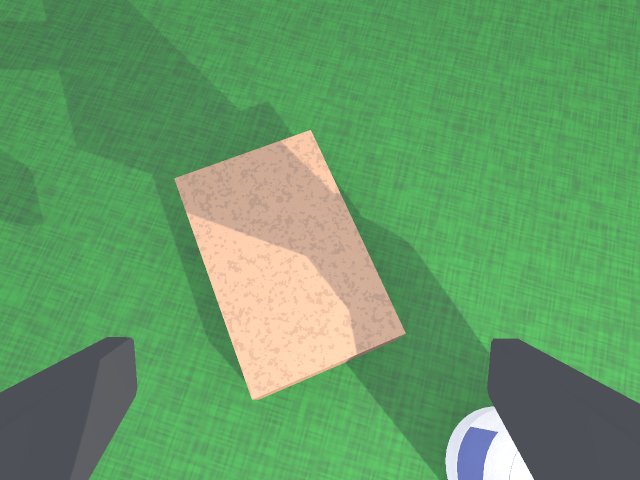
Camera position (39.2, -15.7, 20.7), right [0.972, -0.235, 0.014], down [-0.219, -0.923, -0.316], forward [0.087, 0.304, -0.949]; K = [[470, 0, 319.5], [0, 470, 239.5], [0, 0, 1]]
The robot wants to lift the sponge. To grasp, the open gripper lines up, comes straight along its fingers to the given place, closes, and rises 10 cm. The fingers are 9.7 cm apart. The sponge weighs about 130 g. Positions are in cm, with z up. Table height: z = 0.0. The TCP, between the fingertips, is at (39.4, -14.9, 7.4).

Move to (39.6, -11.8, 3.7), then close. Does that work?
No.
